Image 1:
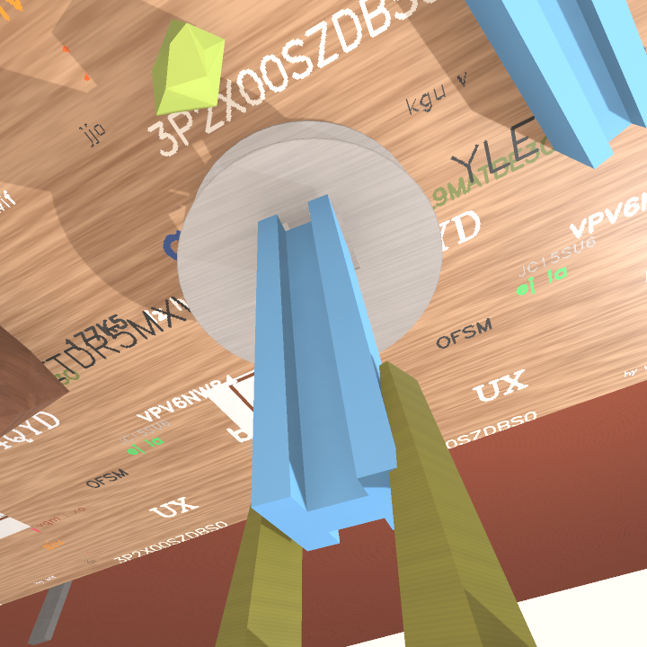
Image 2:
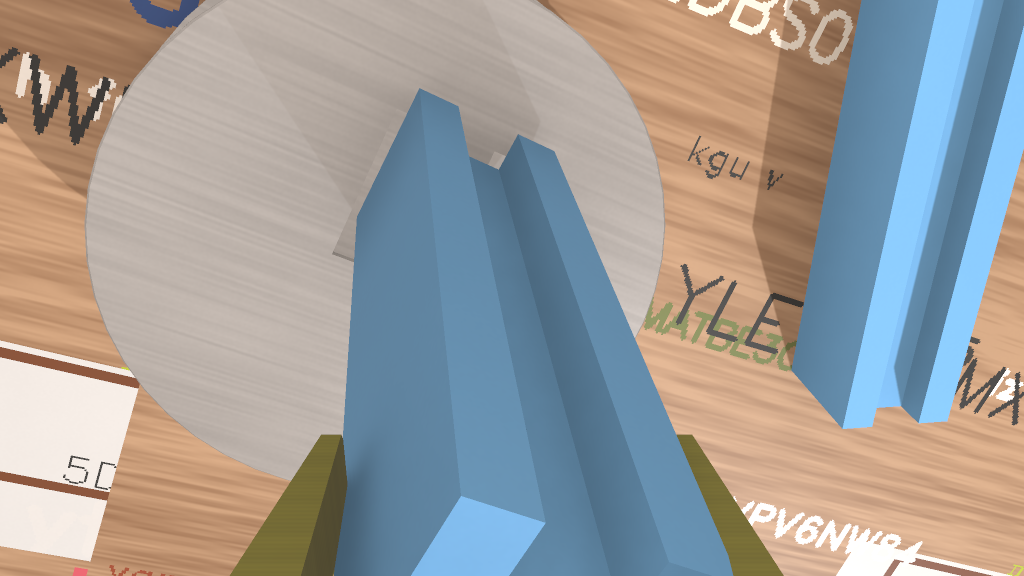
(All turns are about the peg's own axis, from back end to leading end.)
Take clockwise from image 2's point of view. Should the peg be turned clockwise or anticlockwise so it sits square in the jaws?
anticlockwise

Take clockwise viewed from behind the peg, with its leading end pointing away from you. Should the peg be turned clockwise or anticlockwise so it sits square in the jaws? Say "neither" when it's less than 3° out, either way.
anticlockwise

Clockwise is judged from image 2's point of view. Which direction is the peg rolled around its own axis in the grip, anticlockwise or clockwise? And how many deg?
clockwise, 28°

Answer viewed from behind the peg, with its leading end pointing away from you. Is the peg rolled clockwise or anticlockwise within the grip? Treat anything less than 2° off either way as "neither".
clockwise
